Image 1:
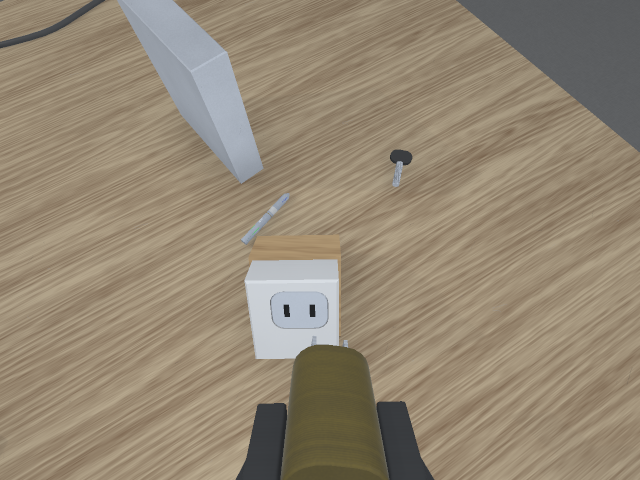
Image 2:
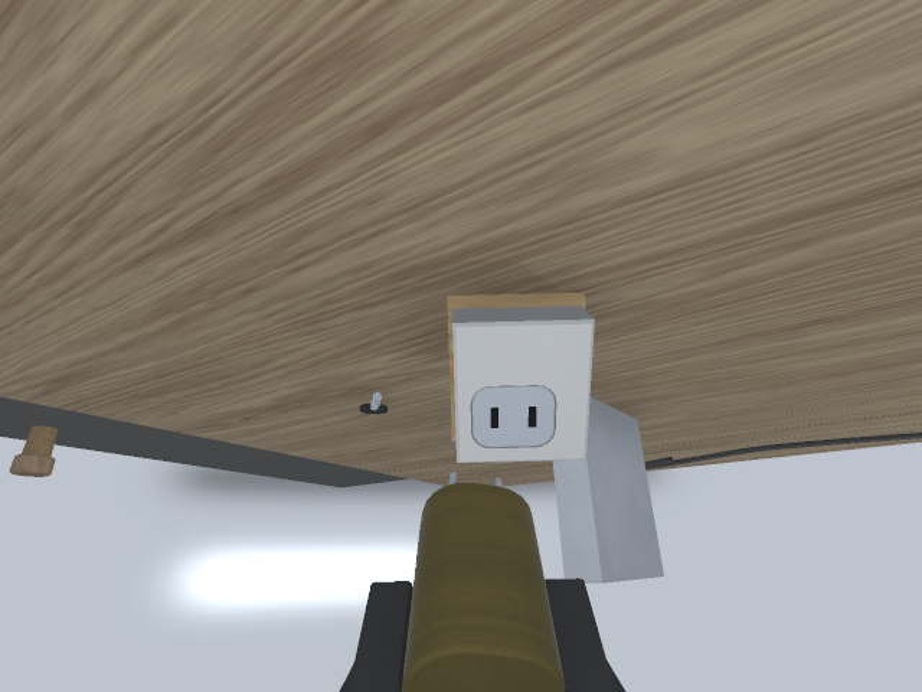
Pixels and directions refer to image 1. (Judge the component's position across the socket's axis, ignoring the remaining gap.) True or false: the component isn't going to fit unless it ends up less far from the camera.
False
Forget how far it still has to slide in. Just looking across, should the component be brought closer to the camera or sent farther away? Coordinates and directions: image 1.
farther away
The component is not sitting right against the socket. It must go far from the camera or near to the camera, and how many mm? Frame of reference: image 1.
Far from the camera, by 6.8 mm.
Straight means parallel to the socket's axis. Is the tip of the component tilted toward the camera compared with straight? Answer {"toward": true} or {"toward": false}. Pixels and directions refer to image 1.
{"toward": false}
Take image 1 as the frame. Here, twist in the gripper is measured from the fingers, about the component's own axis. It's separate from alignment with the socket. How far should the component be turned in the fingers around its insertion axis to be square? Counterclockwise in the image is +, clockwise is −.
10°
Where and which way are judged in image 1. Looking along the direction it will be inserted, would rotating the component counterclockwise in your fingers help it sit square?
Yes
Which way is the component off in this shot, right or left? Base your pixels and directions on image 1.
It's off to the right.
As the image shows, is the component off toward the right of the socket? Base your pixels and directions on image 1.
Yes
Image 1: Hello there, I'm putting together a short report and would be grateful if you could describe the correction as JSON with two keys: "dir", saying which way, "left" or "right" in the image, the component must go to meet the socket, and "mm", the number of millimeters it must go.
{"dir": "left", "mm": 13.8}
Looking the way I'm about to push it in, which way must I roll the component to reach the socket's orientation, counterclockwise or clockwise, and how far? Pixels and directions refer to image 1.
Counterclockwise, 10°.
